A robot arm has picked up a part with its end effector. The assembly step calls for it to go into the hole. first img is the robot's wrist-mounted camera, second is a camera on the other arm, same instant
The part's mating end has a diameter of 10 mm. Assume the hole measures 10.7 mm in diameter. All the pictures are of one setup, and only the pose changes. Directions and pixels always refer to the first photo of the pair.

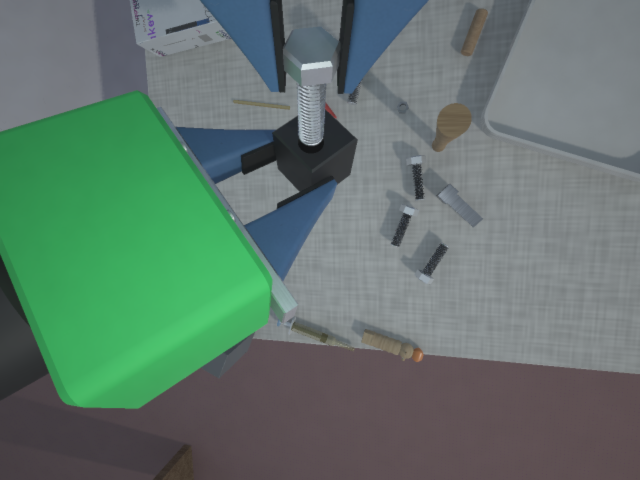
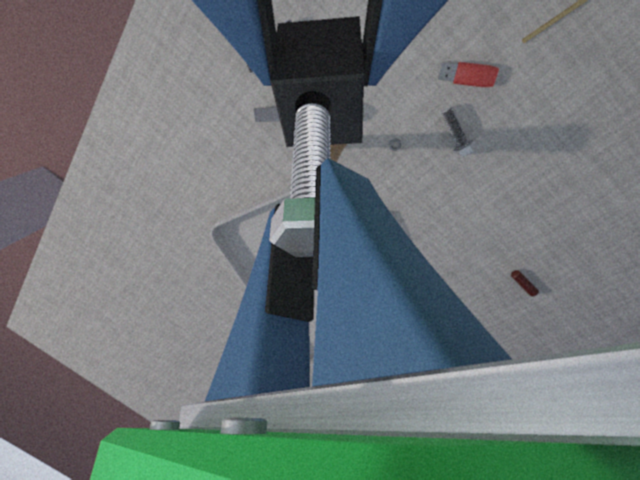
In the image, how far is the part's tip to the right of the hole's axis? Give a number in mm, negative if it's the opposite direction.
0

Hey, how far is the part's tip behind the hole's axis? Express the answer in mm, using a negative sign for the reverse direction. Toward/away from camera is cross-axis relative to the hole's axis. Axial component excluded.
0

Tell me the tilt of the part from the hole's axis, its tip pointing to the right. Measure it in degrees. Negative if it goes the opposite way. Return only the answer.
0

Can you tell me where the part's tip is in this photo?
[311, 135]

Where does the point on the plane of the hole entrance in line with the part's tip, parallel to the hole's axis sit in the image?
[311, 142]

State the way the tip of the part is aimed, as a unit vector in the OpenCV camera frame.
[-0.03, 0.35, 0.94]

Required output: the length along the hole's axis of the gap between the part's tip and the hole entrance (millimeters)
4 mm

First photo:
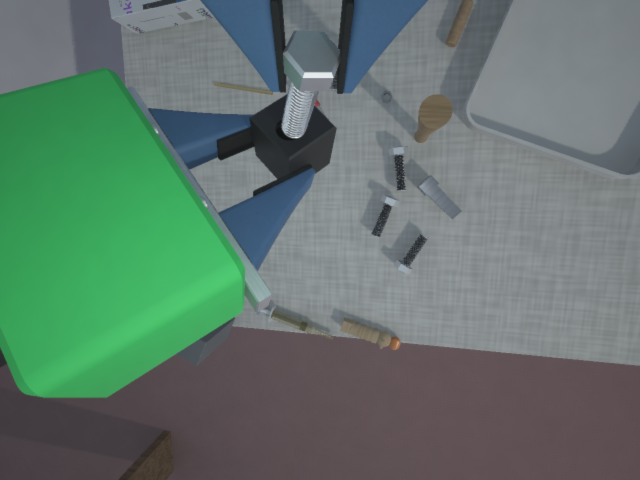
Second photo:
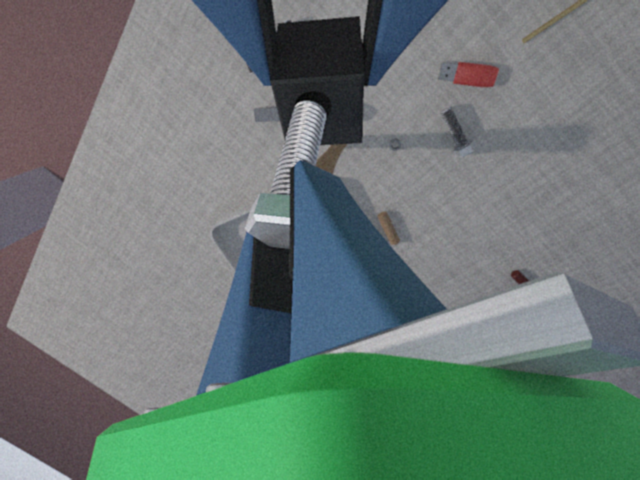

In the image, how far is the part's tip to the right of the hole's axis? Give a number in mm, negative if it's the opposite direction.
2

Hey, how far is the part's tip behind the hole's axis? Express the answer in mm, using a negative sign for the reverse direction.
0

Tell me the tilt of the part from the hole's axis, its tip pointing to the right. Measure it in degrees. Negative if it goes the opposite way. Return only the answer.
-8

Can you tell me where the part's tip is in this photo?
[293, 127]

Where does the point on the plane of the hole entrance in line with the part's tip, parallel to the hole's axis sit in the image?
[293, 129]

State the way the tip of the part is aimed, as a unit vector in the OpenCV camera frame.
[-0.22, 0.22, 0.95]

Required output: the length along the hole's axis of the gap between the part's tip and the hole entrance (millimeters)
1 mm

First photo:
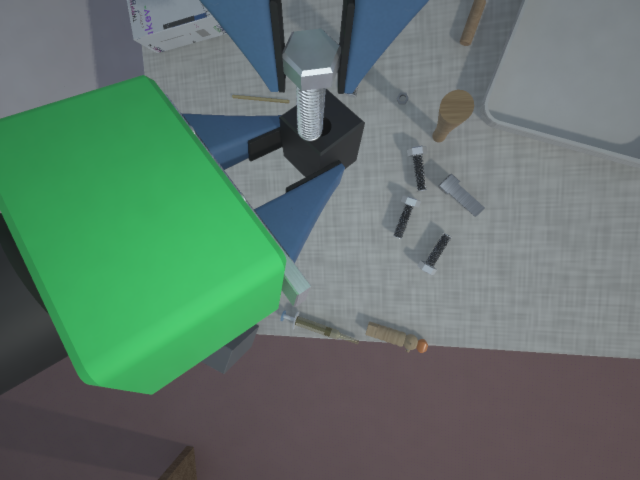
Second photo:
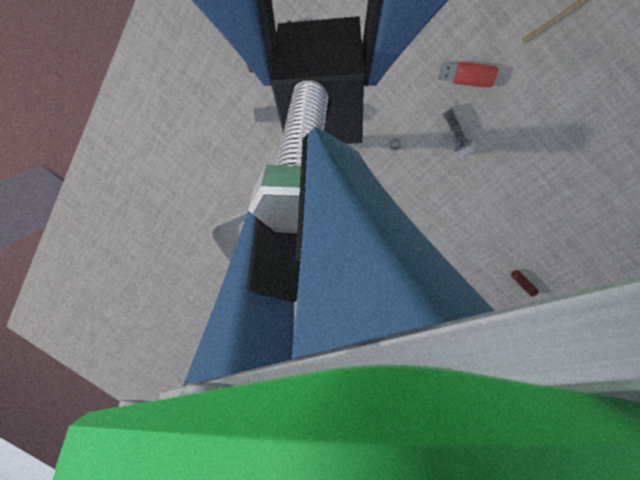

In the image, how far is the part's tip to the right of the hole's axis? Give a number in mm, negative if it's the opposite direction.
-3

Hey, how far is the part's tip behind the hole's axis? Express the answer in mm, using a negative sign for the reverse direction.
-3

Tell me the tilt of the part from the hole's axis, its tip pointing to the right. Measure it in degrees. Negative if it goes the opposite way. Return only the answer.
-1

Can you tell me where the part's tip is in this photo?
[309, 130]

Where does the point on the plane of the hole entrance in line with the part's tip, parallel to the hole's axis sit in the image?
[309, 132]

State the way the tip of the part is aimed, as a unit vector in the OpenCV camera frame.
[-0.04, 0.25, 0.97]

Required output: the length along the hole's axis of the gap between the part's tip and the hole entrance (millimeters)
1 mm

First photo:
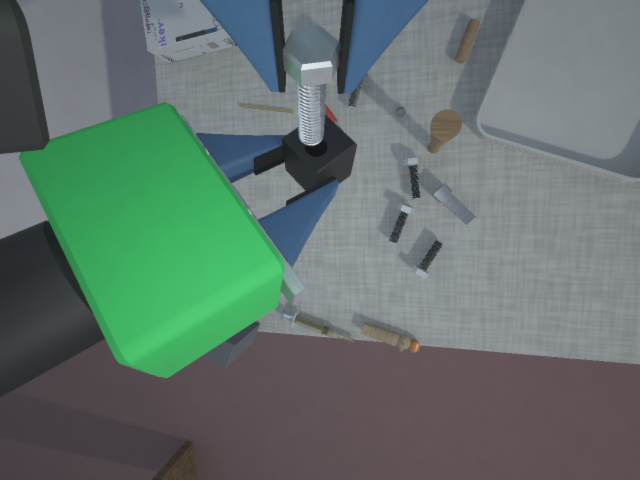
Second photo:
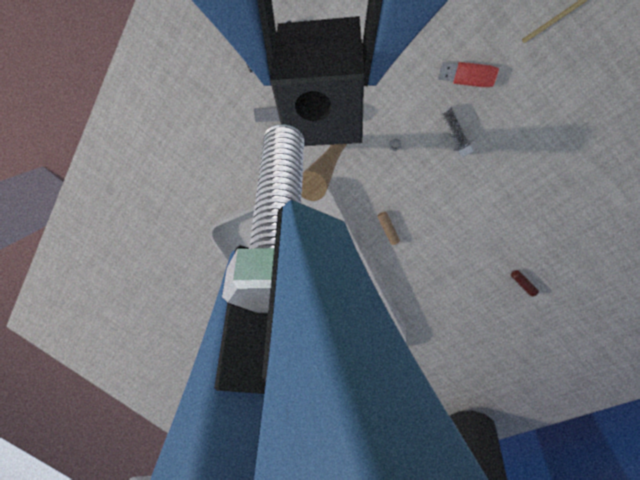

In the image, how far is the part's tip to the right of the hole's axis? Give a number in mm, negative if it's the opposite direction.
-2

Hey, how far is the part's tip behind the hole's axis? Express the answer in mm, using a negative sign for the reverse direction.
-10

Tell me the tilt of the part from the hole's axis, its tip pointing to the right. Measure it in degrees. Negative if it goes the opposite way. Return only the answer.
0

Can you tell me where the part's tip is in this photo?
[311, 135]

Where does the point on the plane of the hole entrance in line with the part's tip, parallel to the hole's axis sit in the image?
[310, 164]

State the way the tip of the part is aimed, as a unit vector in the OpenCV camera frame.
[-0.03, 0.35, 0.94]

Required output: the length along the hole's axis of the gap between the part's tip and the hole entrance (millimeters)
21 mm

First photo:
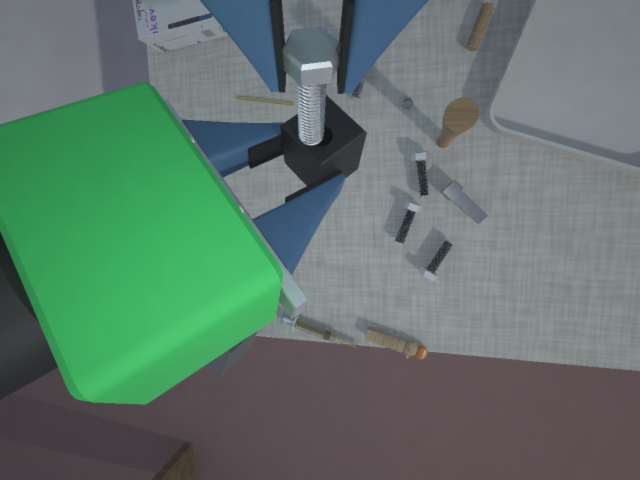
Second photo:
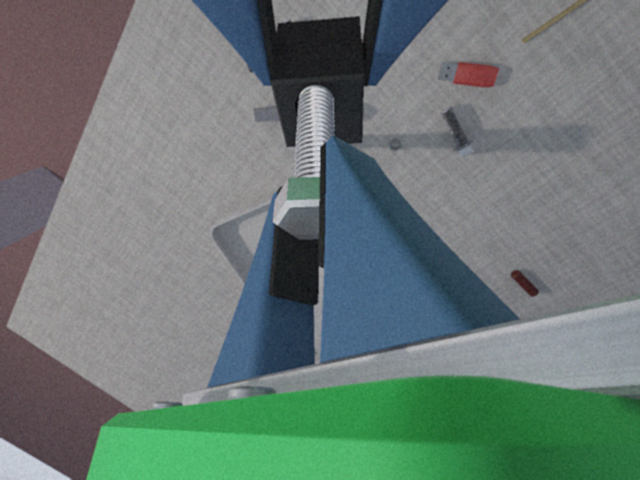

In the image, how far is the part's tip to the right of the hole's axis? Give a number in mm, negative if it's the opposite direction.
-3

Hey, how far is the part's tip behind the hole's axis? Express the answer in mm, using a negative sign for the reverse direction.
-1

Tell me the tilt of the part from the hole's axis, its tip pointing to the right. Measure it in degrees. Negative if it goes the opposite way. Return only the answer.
0

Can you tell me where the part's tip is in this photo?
[311, 135]

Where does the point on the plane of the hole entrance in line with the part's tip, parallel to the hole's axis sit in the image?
[311, 137]

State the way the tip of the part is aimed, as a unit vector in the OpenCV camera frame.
[-0.03, 0.34, 0.94]

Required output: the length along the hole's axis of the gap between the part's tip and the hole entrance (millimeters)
1 mm

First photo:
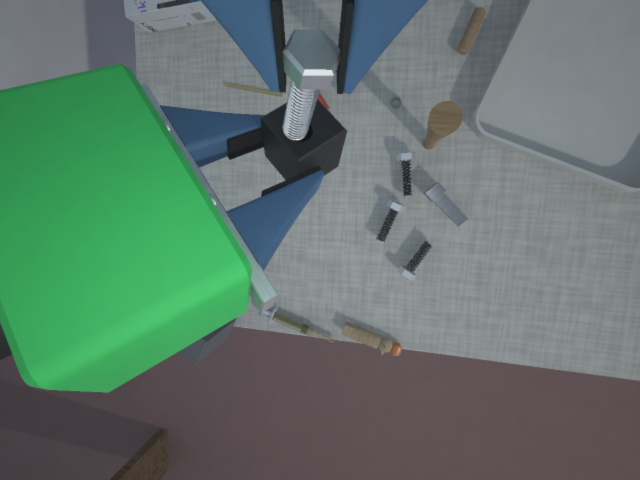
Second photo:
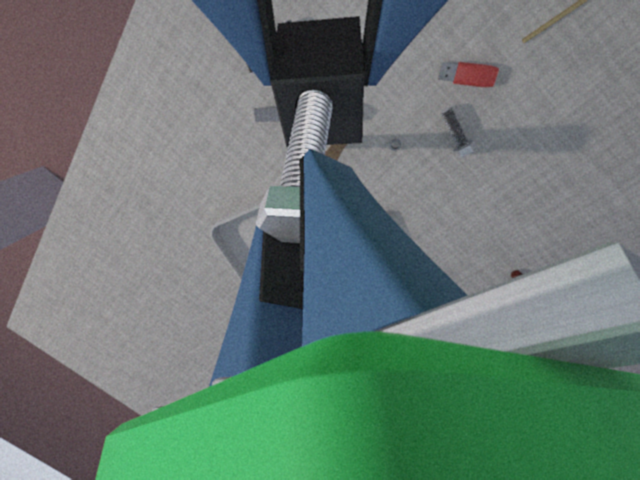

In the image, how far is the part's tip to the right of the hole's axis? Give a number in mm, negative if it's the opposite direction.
-2

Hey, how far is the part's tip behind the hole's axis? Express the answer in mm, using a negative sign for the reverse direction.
0

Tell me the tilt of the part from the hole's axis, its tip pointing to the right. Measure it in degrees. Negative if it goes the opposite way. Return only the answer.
-7

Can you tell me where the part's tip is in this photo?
[294, 130]

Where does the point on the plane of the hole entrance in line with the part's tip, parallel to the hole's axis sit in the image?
[294, 131]

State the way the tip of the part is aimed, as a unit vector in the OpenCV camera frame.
[-0.21, 0.26, 0.94]

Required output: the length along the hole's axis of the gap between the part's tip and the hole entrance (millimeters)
1 mm
